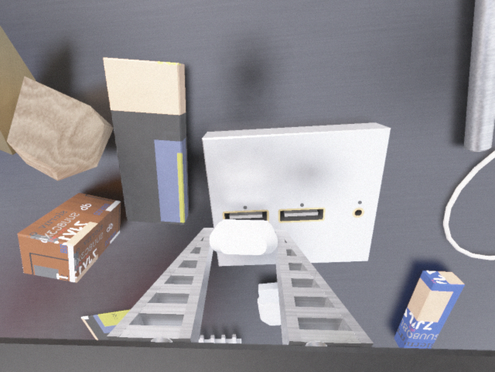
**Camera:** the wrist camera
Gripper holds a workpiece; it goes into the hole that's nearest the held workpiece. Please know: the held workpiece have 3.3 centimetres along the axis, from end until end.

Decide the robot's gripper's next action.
Tilt the workpiece's back end 21° further from the camera, pivoting on its leading end. Twist it 4° anticlockwise, as seen from its back end. Move the workpiece 1.2 mm further from the camera. Then push it straight in.
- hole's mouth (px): (245, 217)
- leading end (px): (245, 225)
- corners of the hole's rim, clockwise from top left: (224, 213), (267, 211), (267, 221), (225, 223)
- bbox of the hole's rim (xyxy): [224, 211, 267, 223]
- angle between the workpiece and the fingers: 31°
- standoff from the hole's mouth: 9.8 mm
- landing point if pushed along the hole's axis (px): (245, 215)
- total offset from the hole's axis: 1.2 mm
